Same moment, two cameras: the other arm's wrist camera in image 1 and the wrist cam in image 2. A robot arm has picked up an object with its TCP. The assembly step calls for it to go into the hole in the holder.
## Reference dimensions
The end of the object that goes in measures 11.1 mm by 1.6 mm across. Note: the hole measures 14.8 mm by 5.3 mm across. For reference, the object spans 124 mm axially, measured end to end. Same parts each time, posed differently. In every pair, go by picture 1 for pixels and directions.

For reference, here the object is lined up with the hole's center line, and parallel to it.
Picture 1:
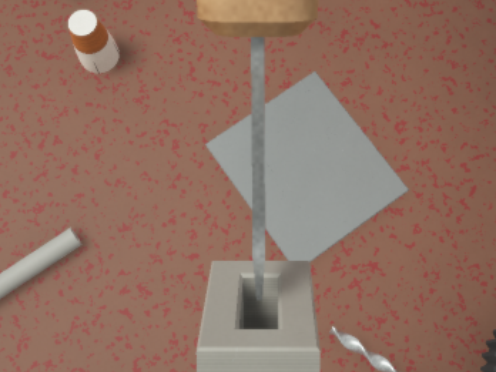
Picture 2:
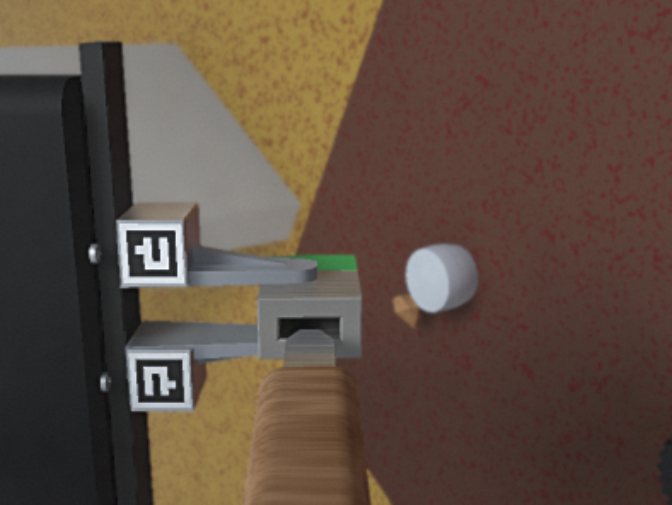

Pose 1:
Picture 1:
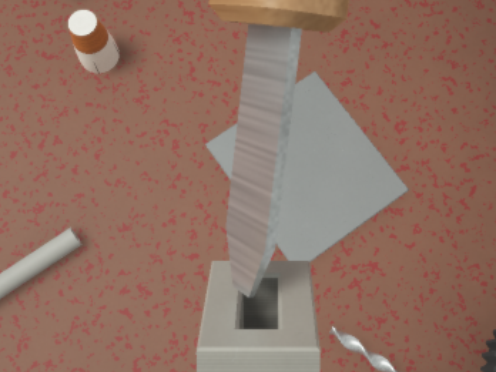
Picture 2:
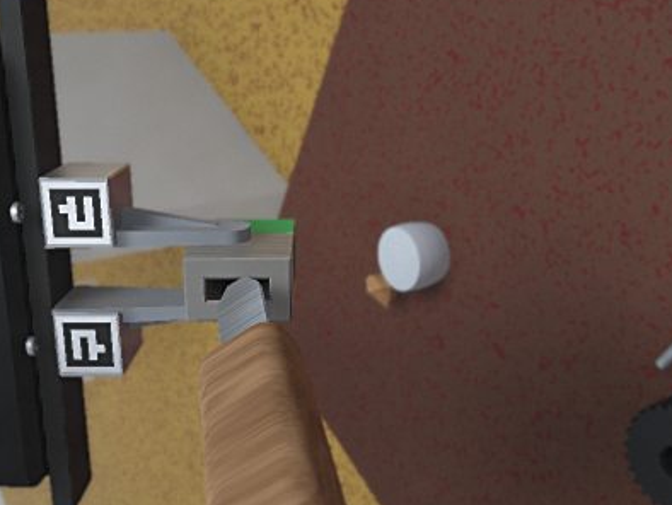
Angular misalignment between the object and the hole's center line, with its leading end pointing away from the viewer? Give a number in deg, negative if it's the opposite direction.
-9
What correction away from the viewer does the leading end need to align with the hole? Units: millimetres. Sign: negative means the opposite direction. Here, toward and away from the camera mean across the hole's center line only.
0
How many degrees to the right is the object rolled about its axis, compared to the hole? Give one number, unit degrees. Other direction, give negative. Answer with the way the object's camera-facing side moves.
31
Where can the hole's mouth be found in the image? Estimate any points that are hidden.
(259, 298)
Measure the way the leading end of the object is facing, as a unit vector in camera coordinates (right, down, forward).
[-0.12, 0.99, 0.13]
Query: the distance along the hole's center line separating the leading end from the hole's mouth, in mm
1 mm
